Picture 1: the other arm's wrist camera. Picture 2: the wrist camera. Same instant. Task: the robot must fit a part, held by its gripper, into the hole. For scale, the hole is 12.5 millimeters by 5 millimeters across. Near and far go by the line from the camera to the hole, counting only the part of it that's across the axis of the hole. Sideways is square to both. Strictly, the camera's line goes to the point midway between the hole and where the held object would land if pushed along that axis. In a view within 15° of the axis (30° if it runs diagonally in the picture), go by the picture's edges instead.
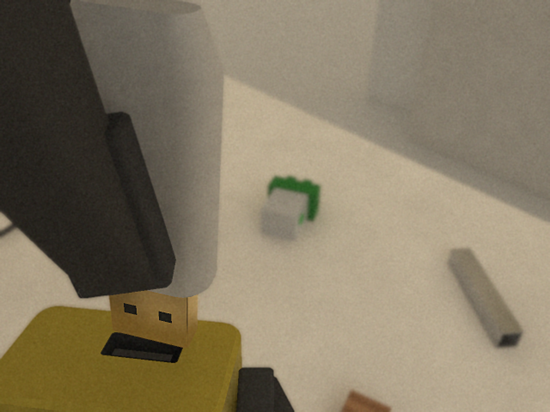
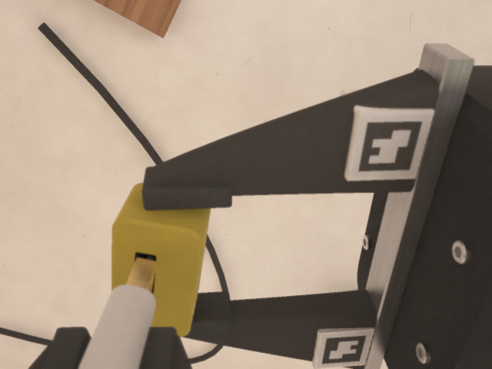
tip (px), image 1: [155, 329]
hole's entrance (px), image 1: [143, 347]
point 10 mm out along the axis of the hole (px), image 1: [135, 298]
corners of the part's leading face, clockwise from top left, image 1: [125, 310], [198, 327], [187, 349], [111, 331]
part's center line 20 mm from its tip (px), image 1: [149, 222]
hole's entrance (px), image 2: [144, 273]
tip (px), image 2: [143, 280]
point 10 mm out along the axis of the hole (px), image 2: [132, 305]
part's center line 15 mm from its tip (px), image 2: [126, 329]
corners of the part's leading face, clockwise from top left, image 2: [136, 256], [157, 261], [149, 302], [129, 298]
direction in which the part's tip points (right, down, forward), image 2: [0.01, -0.45, 0.89]
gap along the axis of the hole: 5.0 mm
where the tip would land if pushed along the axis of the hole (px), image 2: [148, 265]
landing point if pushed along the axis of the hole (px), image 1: [159, 353]

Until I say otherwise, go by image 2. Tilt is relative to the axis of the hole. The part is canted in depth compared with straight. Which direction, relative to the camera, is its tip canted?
Away from the camera

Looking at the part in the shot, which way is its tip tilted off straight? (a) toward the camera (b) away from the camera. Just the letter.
b

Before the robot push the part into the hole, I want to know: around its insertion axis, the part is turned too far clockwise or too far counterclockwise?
Too far clockwise

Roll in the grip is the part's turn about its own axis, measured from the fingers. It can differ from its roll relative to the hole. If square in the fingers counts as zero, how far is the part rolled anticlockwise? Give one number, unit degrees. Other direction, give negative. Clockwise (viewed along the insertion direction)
-15

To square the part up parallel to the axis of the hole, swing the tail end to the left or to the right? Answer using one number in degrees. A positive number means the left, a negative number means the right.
1

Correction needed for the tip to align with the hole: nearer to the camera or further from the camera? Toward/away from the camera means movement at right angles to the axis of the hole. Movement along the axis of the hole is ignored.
further

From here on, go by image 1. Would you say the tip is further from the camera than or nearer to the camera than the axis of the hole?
nearer

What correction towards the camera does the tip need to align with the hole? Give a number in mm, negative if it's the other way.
-2.1
